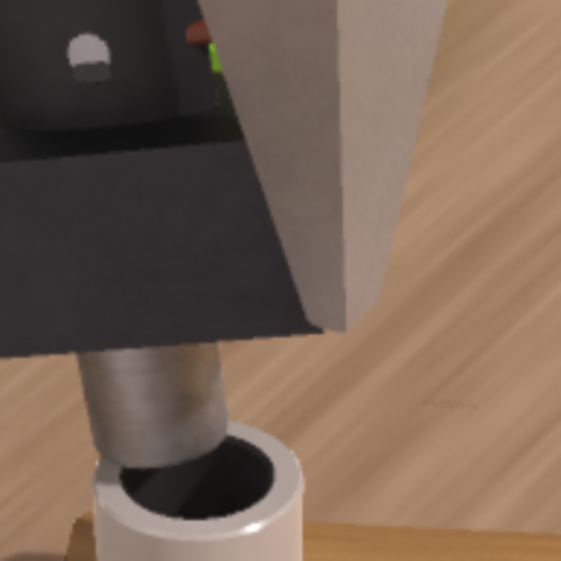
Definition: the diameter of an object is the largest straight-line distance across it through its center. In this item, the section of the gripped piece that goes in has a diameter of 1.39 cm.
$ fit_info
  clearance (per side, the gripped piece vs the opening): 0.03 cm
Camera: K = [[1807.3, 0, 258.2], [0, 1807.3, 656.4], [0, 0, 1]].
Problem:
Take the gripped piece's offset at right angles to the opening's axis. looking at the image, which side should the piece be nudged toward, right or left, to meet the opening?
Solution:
right
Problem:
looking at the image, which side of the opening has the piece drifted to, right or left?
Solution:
left
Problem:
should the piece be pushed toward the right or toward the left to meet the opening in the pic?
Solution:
toward the right
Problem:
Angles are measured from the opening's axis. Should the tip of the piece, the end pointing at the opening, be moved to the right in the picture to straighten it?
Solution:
No
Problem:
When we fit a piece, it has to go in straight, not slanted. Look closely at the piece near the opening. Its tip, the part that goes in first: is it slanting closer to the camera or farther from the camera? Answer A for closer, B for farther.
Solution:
A
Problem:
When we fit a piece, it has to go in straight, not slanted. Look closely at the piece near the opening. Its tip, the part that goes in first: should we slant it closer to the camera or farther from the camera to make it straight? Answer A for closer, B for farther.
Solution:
B
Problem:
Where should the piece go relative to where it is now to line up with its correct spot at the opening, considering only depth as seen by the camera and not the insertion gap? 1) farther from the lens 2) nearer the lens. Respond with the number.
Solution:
2
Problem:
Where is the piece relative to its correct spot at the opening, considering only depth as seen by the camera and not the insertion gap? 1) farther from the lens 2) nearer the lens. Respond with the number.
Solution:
1
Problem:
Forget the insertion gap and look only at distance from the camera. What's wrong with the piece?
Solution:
Too far from the camera.
